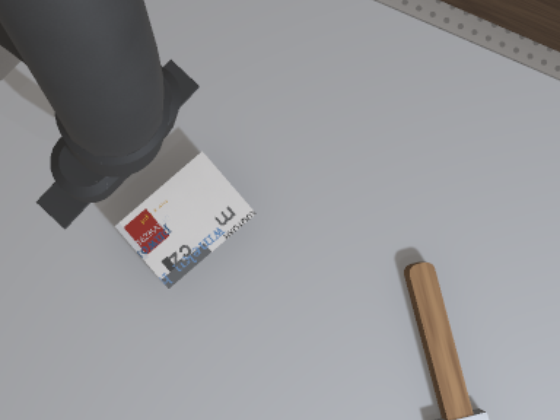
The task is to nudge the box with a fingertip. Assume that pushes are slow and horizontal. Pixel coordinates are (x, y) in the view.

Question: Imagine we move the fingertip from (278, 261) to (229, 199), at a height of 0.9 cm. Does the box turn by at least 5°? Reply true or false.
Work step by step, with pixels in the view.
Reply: In the view, it goes mostly up.
The center of mass is at (184, 220).
The push's line passes right of the center of mass.
Pushing up, right of the center of mass, turns it counterclockwise.
Answer: true
